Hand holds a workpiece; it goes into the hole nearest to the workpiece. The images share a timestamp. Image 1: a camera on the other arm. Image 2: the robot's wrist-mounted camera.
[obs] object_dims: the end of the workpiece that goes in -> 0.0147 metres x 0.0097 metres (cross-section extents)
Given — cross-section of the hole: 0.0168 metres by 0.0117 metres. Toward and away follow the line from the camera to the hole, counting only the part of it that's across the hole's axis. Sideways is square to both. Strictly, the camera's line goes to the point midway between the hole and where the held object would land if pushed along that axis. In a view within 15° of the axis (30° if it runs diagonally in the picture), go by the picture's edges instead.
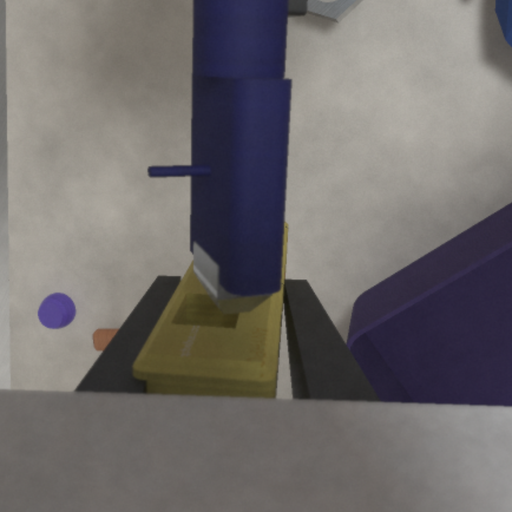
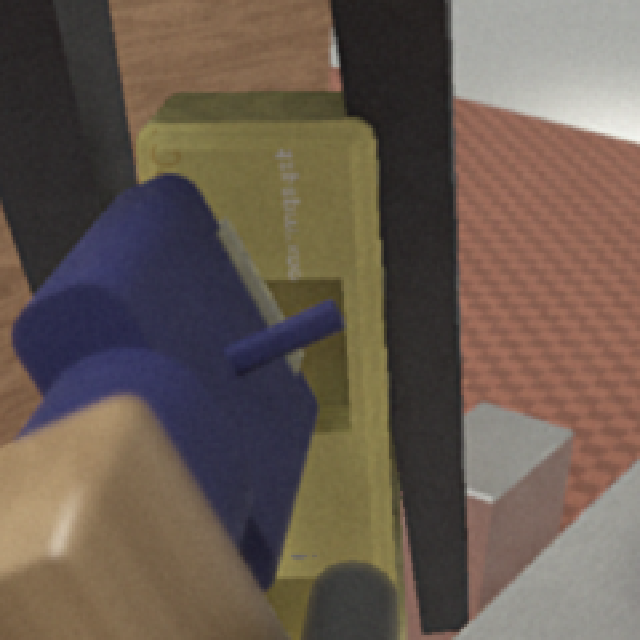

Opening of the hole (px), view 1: [209, 309]
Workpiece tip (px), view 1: [230, 305]
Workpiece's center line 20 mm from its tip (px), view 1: [233, 194]
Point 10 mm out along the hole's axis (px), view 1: [210, 259]
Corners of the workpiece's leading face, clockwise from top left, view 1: [211, 299], [236, 296], [250, 311], [223, 314]
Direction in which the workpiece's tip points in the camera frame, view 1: [-0.02, 0.96, 0.27]
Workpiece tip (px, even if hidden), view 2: [228, 293]
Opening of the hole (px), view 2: [289, 358]
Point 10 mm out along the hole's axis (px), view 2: [278, 396]
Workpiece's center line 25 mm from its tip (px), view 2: [182, 387]
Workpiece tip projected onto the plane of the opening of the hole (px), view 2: [234, 279]
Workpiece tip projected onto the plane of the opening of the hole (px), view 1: [229, 328]

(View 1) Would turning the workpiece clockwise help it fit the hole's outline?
Yes.

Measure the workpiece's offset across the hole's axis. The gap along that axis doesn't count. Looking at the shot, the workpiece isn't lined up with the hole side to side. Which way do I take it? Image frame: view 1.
Left

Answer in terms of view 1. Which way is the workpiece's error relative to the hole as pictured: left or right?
Right

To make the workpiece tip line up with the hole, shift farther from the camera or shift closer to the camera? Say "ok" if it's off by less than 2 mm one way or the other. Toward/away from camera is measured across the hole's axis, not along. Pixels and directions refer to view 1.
Farther

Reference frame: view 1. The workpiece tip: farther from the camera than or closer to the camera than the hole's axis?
Closer

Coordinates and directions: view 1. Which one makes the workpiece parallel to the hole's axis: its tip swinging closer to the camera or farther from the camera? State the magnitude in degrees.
1 deg closer

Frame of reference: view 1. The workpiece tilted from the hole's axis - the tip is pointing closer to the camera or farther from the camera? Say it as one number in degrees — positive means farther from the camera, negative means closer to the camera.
1

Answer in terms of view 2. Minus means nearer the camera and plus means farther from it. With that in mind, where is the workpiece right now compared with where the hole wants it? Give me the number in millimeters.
-5.9 mm

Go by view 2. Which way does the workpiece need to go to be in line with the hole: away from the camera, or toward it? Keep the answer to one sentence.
It needs to go away from the camera.
